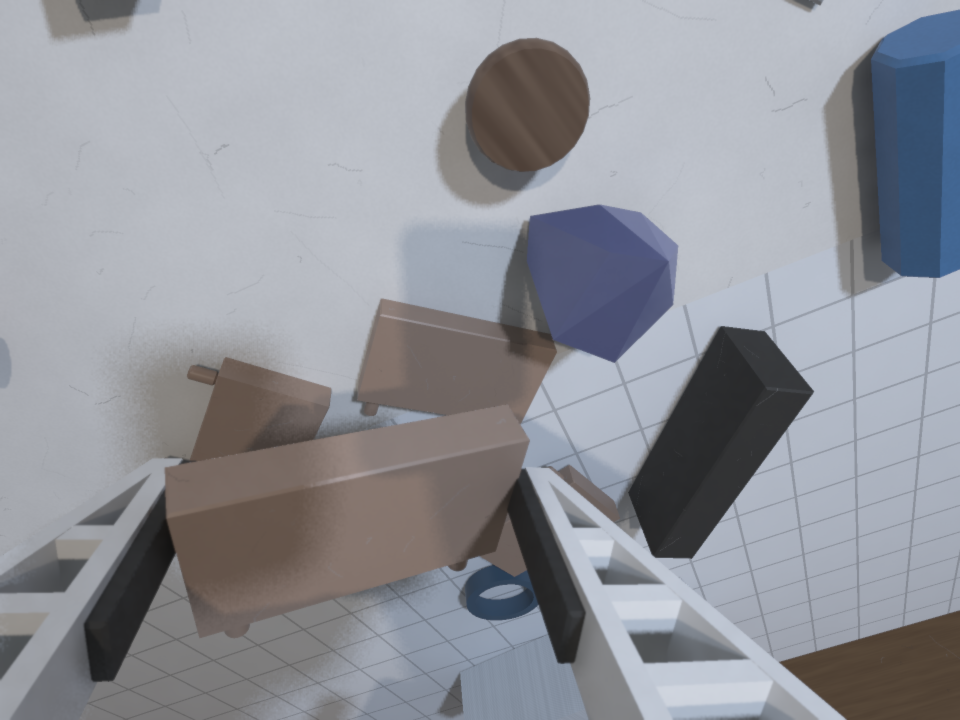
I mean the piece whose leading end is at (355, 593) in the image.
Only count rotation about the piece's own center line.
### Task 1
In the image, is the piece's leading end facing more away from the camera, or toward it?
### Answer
away
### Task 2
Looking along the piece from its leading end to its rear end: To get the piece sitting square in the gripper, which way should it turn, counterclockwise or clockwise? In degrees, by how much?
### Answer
17° counterclockwise
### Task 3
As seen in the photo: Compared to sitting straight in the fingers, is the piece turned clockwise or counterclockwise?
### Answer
counterclockwise
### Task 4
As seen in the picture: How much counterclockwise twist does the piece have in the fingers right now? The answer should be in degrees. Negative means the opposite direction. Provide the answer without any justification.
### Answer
17
